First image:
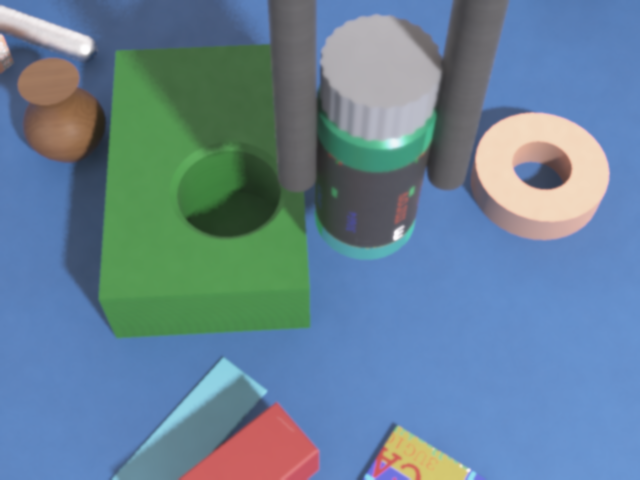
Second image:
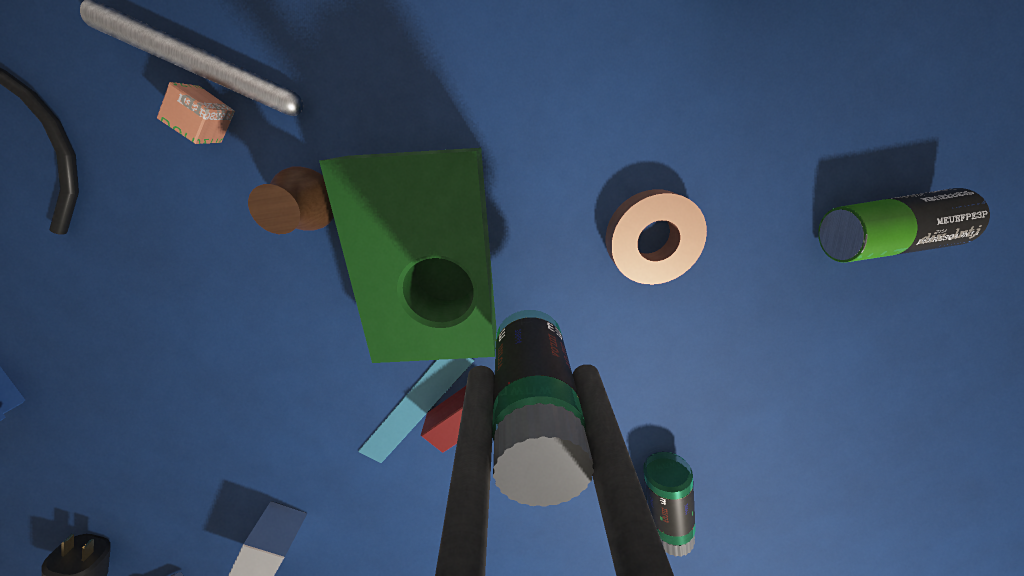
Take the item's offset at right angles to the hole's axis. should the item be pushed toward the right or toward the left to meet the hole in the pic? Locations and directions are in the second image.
toward the left
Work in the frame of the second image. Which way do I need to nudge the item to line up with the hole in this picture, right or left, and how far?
Left, 43.0 mm
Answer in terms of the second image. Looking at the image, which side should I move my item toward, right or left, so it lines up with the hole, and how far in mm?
Left, 43.0 mm
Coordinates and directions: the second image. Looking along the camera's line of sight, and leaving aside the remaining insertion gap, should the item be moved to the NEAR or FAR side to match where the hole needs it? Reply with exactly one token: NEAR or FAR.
NEAR
